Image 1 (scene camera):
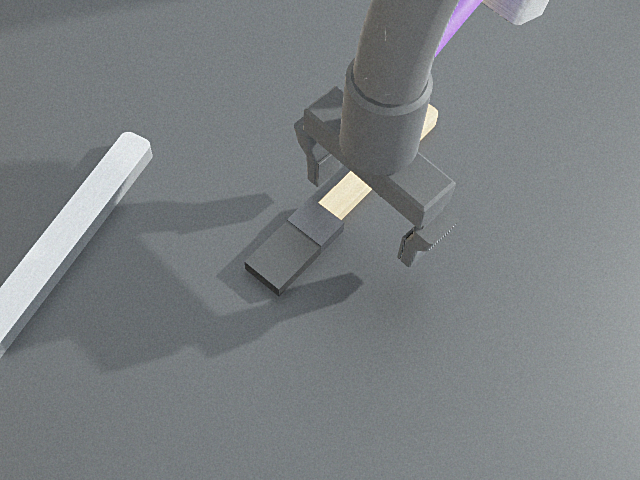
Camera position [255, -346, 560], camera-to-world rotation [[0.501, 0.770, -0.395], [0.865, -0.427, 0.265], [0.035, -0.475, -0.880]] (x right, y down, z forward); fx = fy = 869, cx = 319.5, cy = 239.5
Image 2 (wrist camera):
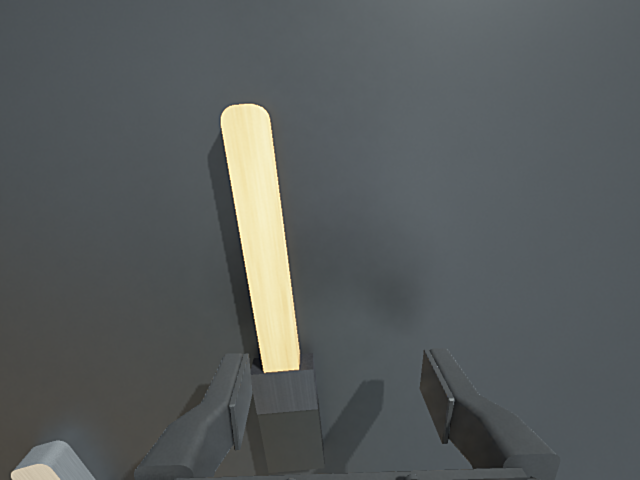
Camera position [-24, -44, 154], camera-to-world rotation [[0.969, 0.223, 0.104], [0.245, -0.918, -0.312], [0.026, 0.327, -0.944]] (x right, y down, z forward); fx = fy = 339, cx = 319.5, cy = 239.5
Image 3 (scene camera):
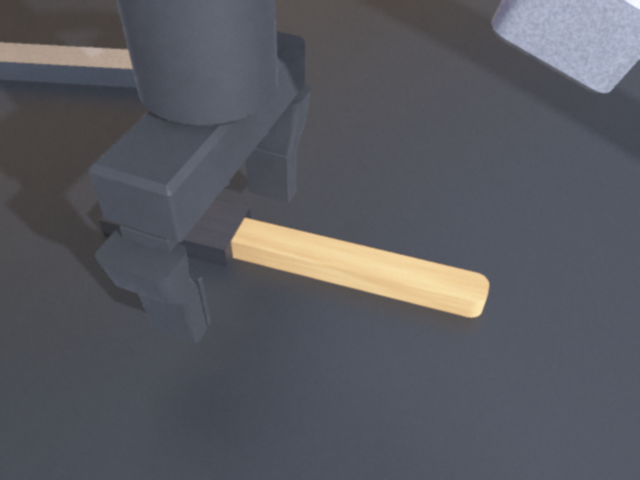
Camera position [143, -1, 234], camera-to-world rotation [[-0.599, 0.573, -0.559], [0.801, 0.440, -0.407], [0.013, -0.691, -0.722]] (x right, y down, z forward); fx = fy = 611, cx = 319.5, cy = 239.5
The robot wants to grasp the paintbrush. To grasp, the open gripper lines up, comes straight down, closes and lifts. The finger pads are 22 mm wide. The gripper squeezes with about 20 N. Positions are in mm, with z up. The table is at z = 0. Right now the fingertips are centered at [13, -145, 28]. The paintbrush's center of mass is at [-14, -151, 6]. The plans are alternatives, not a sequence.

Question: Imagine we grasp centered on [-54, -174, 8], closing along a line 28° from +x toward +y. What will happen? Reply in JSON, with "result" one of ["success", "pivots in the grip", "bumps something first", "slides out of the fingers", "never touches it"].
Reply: {"result": "bumps something first"}

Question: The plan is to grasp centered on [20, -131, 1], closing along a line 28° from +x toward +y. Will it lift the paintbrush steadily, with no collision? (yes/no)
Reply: no

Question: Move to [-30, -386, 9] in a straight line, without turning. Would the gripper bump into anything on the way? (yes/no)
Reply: yes

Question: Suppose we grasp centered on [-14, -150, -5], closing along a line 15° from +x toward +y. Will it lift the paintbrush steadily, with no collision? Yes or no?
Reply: No

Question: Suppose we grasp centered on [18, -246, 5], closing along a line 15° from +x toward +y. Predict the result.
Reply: The fingers miss it, and close on air.

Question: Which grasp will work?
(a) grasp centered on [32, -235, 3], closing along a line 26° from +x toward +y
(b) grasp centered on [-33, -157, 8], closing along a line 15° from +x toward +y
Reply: (b)

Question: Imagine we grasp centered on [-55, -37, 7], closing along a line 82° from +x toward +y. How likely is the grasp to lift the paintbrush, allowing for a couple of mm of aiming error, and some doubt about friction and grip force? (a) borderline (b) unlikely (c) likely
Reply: b
